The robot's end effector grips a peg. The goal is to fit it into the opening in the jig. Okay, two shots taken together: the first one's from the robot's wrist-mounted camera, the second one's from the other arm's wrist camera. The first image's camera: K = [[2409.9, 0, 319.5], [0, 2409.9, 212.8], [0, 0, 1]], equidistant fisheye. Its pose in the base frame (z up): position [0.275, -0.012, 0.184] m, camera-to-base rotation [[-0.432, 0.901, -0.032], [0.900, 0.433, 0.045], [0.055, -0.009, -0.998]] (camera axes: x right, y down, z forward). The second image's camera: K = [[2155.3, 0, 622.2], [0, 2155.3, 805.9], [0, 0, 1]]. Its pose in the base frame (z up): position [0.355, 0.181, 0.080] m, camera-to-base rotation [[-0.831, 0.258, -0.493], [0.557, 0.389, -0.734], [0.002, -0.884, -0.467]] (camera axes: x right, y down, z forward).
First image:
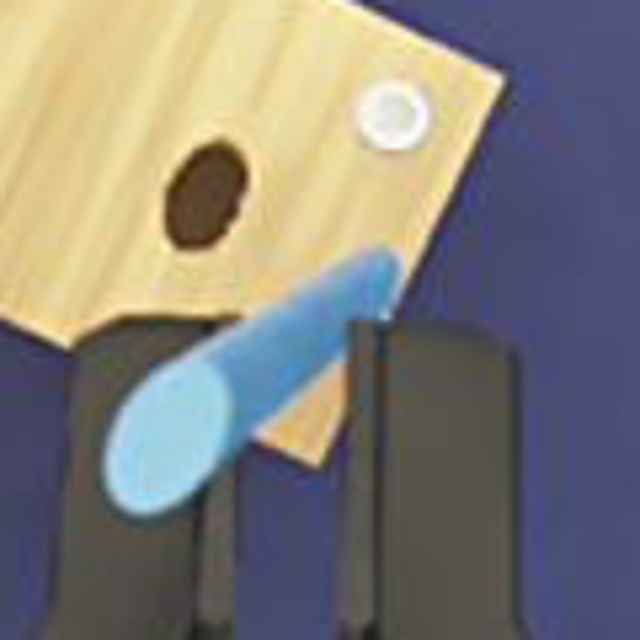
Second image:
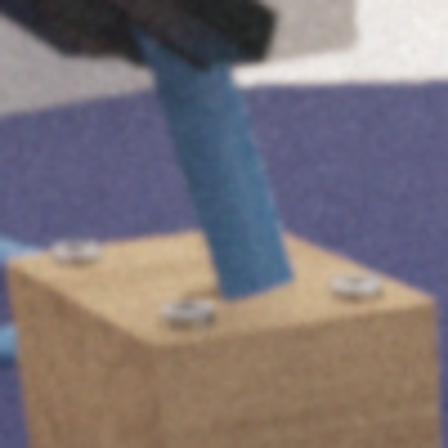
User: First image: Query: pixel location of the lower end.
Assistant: (360, 291)

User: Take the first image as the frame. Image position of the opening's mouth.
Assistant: (205, 196)

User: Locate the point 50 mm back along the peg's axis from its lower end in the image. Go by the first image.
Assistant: (192, 418)

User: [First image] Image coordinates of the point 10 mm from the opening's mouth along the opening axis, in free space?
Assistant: (206, 194)

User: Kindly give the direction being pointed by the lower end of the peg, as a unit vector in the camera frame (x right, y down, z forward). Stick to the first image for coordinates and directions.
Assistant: [0.16, -0.08, 0.98]

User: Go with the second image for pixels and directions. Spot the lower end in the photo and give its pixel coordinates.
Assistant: (259, 290)

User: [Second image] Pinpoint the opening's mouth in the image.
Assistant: (221, 292)

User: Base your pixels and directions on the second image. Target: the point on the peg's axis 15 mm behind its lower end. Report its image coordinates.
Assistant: (208, 124)

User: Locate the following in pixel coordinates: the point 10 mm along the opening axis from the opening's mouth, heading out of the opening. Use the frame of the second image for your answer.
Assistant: (212, 185)

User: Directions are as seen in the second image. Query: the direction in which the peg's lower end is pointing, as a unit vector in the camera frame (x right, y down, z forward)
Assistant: [0.23, 0.88, 0.42]

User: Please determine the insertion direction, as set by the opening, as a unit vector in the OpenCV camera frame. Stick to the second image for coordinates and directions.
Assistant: [0.00, 0.88, 0.47]

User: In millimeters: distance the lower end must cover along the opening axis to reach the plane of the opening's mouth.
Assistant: 3 mm

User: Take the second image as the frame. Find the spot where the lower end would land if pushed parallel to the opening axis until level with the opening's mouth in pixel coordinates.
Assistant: (262, 321)

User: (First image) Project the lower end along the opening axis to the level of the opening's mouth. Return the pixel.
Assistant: (357, 290)

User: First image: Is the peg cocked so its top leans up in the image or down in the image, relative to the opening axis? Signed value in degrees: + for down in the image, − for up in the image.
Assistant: 5

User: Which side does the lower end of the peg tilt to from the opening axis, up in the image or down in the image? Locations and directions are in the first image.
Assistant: Up

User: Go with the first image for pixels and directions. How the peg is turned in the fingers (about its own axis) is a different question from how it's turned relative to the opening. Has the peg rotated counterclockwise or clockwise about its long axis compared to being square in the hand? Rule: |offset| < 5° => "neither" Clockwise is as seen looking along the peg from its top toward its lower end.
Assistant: Clockwise

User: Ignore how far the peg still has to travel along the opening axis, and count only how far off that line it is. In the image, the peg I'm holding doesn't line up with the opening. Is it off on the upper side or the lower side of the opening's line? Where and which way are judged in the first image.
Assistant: lower

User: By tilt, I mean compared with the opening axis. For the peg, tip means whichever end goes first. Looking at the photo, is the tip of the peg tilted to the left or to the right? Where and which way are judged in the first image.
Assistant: To the right.
